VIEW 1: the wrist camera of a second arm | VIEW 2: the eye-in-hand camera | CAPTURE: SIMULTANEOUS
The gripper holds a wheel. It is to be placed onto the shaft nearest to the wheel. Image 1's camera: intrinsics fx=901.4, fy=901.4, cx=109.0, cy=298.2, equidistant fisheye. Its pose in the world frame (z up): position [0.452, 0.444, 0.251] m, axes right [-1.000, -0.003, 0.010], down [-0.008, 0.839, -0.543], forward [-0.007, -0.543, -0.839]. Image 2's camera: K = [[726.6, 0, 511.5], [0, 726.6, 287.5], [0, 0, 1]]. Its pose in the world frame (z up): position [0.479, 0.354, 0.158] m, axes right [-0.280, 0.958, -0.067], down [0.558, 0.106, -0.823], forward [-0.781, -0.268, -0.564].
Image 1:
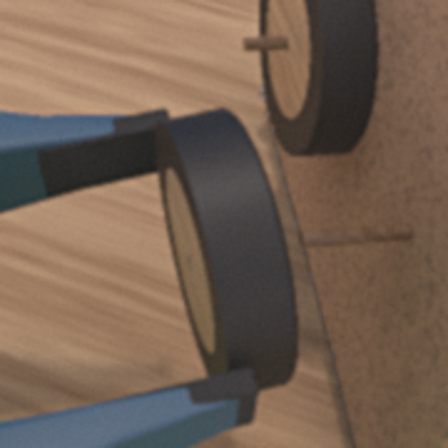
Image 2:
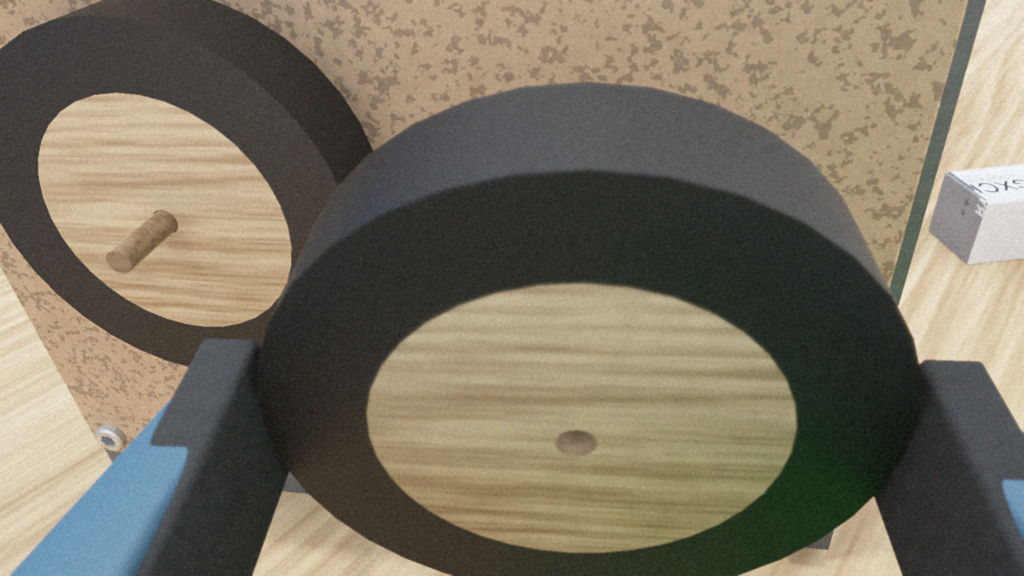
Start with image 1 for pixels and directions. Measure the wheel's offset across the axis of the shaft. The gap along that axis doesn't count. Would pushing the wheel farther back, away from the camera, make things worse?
No
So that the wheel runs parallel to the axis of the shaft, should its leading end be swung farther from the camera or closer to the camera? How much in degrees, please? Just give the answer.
farther, 2°
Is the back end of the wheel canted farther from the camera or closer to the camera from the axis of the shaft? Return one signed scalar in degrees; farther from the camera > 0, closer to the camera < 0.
2
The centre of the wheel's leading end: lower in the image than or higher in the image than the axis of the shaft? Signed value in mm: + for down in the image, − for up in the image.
0.6
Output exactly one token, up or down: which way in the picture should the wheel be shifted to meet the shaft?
up
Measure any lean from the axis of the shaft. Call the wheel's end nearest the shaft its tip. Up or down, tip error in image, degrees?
Up 9°
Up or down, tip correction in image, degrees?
Down 9°
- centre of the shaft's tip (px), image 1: (301, 239)
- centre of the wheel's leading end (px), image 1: (254, 246)
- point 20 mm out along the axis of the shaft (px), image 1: (201, 246)
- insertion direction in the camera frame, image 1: [0.99, -0.08, 0.06]
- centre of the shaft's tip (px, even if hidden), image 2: (576, 283)
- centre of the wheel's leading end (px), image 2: (576, 336)
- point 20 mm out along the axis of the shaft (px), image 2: (552, 409)
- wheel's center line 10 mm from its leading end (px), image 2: (576, 415)
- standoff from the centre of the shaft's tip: 9.7 mm
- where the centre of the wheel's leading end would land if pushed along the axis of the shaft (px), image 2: (585, 282)
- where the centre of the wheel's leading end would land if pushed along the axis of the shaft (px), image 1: (302, 242)
